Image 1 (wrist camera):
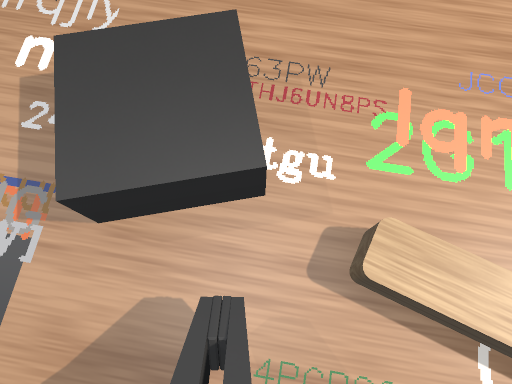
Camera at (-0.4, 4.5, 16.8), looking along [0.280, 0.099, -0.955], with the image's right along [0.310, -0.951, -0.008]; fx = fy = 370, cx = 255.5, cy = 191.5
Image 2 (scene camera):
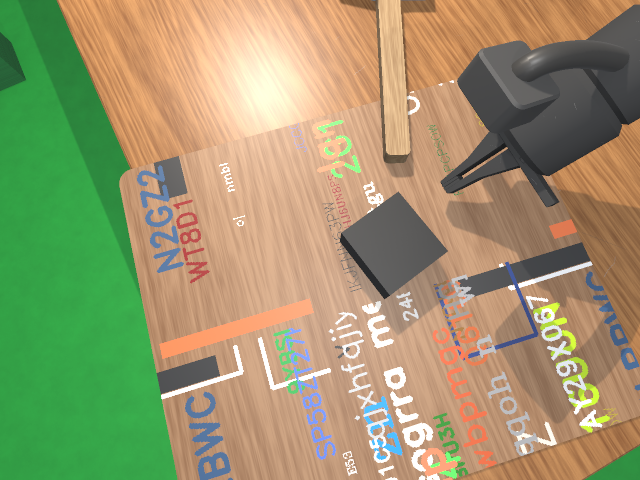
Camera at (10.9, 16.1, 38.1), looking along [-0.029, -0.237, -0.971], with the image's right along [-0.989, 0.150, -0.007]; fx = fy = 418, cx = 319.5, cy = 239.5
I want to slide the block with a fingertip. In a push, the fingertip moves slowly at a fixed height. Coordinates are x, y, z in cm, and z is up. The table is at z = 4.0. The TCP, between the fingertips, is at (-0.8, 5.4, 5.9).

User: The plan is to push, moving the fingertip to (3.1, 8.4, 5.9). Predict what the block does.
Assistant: It slides along with almost no turn.
